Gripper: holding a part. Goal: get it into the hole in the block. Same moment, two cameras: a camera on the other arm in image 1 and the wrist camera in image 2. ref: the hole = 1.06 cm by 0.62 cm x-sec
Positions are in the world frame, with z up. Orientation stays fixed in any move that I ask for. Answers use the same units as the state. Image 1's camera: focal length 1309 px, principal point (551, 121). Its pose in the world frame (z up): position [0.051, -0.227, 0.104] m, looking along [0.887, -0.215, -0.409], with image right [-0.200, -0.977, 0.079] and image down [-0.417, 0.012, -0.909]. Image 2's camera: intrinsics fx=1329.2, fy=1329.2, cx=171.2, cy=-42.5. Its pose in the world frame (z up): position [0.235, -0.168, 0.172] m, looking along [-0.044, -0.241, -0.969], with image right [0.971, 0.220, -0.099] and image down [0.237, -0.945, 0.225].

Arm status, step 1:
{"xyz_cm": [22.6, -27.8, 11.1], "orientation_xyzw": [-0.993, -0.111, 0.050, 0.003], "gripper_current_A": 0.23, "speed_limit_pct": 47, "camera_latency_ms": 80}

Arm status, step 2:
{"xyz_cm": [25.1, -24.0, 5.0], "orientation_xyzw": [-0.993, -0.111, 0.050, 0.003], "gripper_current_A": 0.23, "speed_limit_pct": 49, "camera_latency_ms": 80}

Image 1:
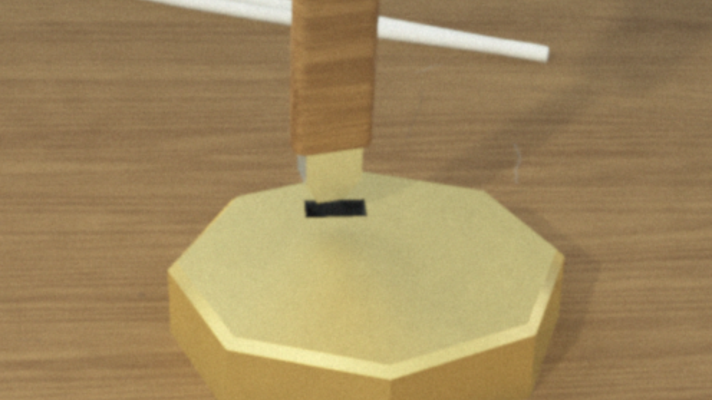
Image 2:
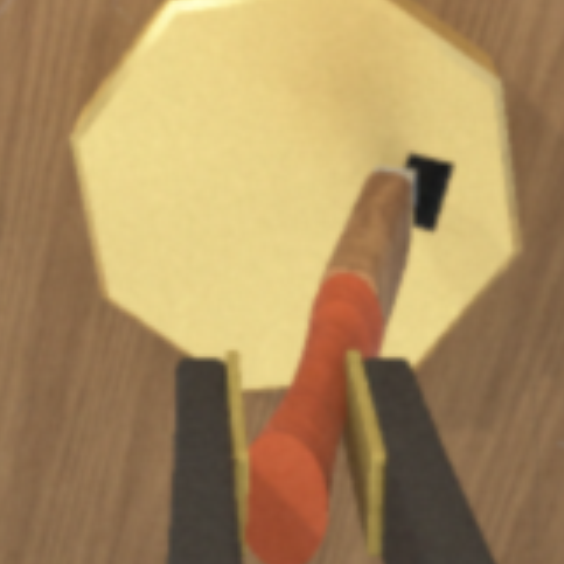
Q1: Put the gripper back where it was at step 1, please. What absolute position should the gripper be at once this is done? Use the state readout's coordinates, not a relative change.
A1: [22.6, -27.8, 11.1]

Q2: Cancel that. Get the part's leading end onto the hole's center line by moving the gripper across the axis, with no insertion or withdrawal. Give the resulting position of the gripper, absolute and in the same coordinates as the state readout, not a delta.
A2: [25.5, -24.1, 5.0]

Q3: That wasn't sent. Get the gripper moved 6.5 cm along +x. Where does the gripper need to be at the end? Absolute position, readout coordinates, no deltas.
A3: [31.6, -24.0, 5.0]
